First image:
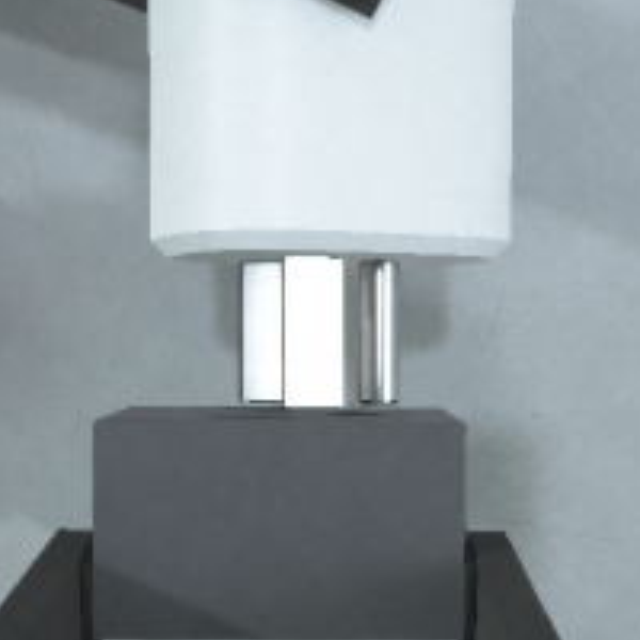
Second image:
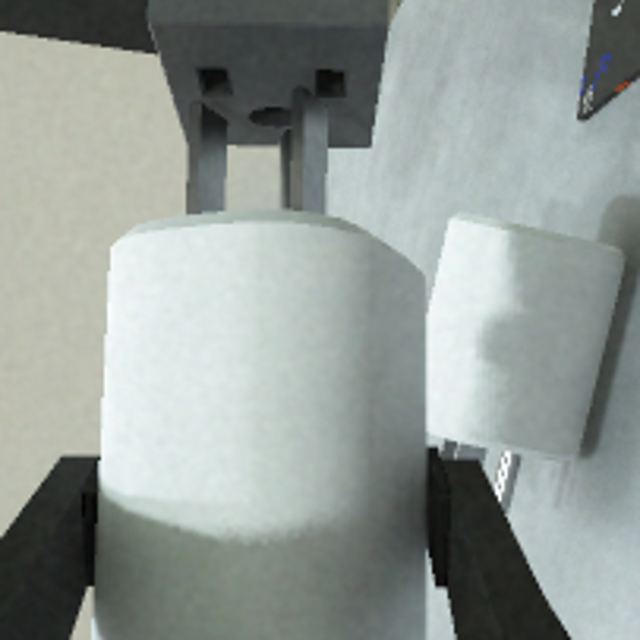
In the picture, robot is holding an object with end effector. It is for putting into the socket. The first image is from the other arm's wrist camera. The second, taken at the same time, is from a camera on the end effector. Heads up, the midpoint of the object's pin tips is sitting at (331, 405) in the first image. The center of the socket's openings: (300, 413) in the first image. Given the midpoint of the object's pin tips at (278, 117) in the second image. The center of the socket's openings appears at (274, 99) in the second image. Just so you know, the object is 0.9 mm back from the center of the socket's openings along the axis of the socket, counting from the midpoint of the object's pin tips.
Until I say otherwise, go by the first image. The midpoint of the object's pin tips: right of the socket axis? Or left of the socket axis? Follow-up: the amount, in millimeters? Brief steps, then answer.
Tip at (331, 405), socket at (300, 413)
Gap along the axis ≈ 0.9 mm
Pushed straight in, it lands at (331, 413)
Its miss has a component of 30.3 px right
Scale that way ≈ 9.04 px/mm
Offset = 30.3 / 9.04 = 3.4 mm
So: 3.4 mm right
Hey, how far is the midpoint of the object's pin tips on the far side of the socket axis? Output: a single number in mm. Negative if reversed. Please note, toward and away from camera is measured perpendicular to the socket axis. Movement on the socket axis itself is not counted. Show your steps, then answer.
The first image: tip at (331, 405), socket at (300, 413)
The second image: tip at (278, 117), socket at (274, 99)
Let g be the gap along the axis, d the offset away from the first image's camera, and s the offset to the right in the first image
s ≈ 3.4 mm
In the first image it looks 0.9 mm out along the axis: 1.0 g + 0.06 d = 0.9
In the second image it looks 0.5 mm across the axis (right is positive): 1.0 d + 0.05 s = 0.5
Solving: g = 0.9 mm, d = 0.3 mm
So: 0.3
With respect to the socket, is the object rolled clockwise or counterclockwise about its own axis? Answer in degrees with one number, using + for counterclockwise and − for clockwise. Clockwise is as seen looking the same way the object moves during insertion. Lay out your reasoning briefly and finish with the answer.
Across its tip, its midline runs from (262, 407) to (396, 403)
Matched to the socket, that would run from (257, 405) to (405, 405)
So it's rolled about 24° counterclockwise
So: 24
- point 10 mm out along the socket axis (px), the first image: (301, 322)
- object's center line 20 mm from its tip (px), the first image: (331, 223)
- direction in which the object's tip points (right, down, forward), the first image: [0.00, 1.00, 0.06]
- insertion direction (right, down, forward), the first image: [-0.01, 1.00, 0.06]
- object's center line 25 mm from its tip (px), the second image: (274, 329)
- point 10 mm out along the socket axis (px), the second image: (272, 184)
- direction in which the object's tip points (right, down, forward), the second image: [0.01, -0.98, 0.20]
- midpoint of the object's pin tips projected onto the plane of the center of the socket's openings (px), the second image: (278, 110)
